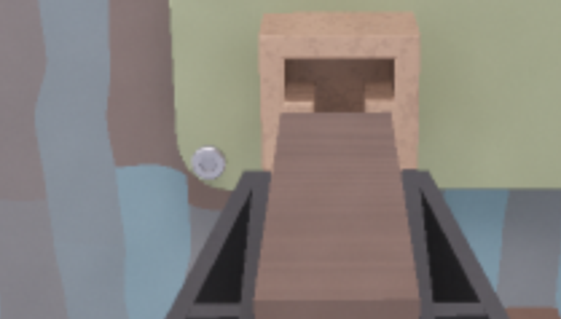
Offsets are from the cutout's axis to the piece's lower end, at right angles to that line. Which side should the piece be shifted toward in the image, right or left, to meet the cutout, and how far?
Right, 0.7 mm

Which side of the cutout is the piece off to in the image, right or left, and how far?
Left, 0.7 mm

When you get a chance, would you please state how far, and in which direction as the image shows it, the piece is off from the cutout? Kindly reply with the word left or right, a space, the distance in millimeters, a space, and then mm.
left 0.7 mm
